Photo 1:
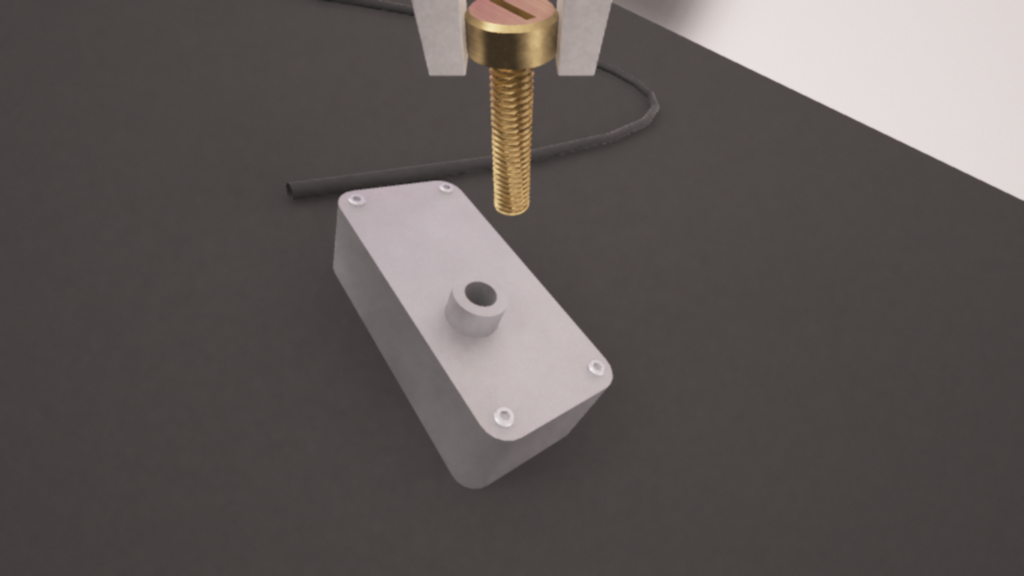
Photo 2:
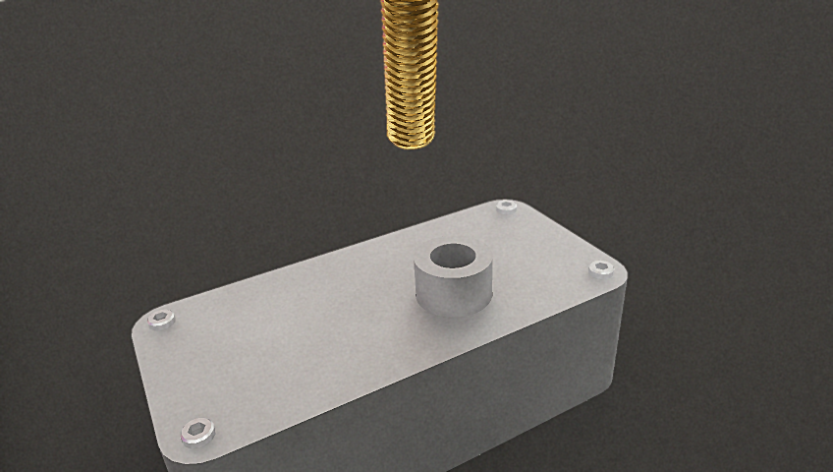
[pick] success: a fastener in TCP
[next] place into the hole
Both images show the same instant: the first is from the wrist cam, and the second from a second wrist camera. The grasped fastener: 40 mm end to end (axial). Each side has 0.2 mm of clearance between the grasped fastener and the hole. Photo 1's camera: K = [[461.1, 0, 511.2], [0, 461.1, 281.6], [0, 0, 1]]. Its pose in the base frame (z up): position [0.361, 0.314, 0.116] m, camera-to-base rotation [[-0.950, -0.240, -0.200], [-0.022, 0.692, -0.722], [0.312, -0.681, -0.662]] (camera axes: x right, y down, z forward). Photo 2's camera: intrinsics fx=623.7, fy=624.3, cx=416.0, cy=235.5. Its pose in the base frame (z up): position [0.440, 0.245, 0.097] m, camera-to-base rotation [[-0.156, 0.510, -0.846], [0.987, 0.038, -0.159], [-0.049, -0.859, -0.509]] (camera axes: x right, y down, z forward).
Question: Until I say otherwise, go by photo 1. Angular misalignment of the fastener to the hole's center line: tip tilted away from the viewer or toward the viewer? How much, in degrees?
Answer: away, 9°
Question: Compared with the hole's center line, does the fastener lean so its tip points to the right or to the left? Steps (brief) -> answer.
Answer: Tip at [511, 205]
30 mm back along its center line: [511, 72]
If it were straight, that would be at [562, 74]
The difference has a component of 47.7 px to the left
At about 5.61 px/mm, that's 47.7 / 5.61 = 8.5 mm
Its back end leans asin(8.5 / 30) = 16° that way, so its tip points to the right
Answer: right
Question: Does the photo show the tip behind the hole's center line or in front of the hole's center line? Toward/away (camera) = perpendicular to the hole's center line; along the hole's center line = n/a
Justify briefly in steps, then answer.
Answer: Photo 1: tip at [511, 205], hole at [481, 293]
Photo 2: tip at [410, 134], hole at [453, 255]
Let g be the gap along the axis, d the offset away from photo 1's camera, and s the offset to the right in photo 1
s ≈ -1.0 mm
In photo 1 it looks 21.1 mm out along the axis: 0.72 g + 0.7 d = 21.1
In photo 2 it looks -6.5 mm across the axis (right is positive): -0.95 d + 0.31 s = -6.5
Solving: g = 23.0 mm, d = 6.5 mm
Answer: behind
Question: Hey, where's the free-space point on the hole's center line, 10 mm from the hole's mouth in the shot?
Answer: [492, 265]
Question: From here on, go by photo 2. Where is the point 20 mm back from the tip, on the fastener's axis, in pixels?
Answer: [410, 25]
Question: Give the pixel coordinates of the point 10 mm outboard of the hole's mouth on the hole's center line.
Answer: [451, 207]
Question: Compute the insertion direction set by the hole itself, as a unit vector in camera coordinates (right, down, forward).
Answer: [0.05, 0.86, 0.51]
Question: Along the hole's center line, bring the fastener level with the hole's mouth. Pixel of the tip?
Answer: [417, 253]
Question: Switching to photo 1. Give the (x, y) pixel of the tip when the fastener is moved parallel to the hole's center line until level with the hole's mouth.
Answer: [483, 276]
